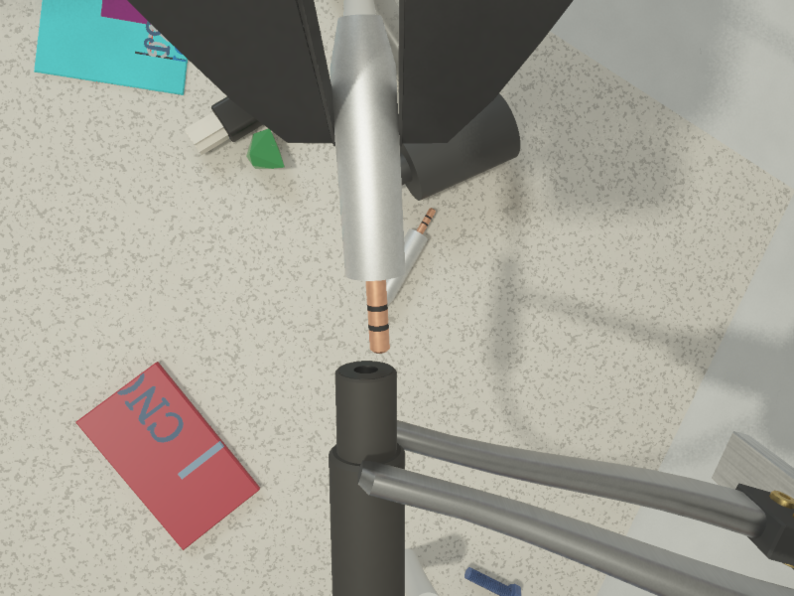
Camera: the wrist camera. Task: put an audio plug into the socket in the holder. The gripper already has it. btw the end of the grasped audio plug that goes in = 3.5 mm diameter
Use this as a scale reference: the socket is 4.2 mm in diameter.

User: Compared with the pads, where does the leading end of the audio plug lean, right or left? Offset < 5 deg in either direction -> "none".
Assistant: none

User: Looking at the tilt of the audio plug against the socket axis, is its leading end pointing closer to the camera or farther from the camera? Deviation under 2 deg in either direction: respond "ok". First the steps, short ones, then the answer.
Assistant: If it were straight, the audio plug would be seen about 72° from end-on
It's seen about 69° from end-on
Its tail end leans 72 - 69 = 3° closer to the camera, so its leading end points farther from the camera
So: Farther

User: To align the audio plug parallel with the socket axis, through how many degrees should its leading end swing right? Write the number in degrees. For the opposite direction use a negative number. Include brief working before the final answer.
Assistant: Leading end at (380, 351)
50 mm back along its center line: (361, 43)
If it were straight, that would be at (378, 45)
The difference has a component of 16.6 px left
At about 6.49 px/mm, that's 16.6 / 6.49 = 2.6 mm
Its tail end leans asin(2.6 / 50) = 3° that way, so its leading end points right
So: -3

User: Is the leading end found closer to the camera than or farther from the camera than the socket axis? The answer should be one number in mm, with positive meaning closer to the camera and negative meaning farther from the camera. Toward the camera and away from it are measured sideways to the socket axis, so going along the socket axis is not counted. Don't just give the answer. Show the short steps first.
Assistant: Leading end at (380, 351), socket at (365, 369)
Gap along the axis ≈ 2.7 mm
Pushed straight in, it lands at (380, 365)
Its miss has a component of 3.7 px farther from the camera
Scale that way ≈ 1.91 px/mm
Offset = 3.7 / 1.91 = 1.9 mm
So: -1.9
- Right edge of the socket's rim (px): (378, 369)
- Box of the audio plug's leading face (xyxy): [373, 348, 387, 353]
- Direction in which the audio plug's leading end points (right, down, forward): [0.05, 0.96, 0.28]
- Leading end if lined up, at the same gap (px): (365, 354)
